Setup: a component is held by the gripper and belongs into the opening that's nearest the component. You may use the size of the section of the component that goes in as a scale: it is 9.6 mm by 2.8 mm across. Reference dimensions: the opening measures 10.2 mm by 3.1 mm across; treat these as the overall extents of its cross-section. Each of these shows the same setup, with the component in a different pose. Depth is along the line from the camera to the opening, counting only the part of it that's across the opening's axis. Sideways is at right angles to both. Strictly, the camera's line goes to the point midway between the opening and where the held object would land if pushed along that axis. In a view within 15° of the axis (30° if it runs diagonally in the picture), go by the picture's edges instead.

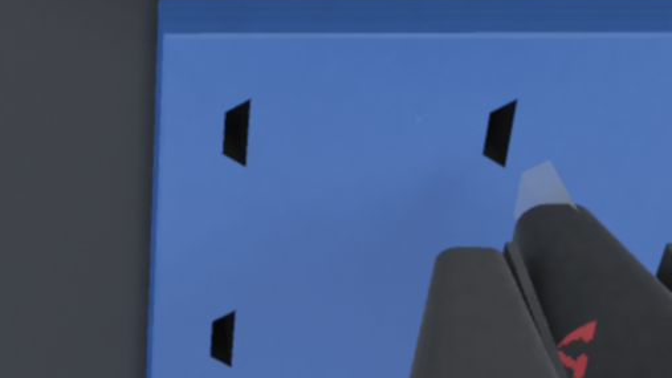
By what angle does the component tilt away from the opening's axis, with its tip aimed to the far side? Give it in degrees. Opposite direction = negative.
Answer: 0.0
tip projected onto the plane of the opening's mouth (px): (498, 133)

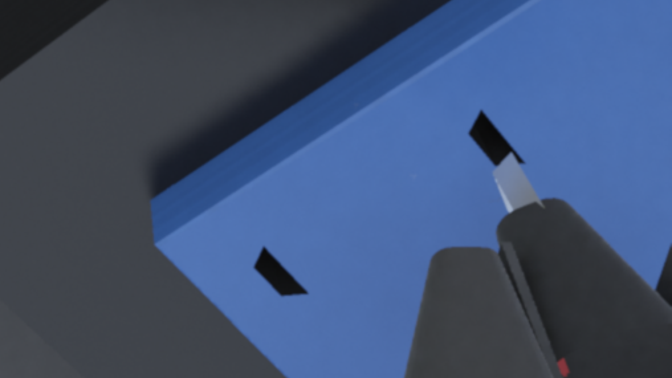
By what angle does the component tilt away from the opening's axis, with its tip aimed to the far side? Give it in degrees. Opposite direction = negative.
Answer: -5.9
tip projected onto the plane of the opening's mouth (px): (484, 132)
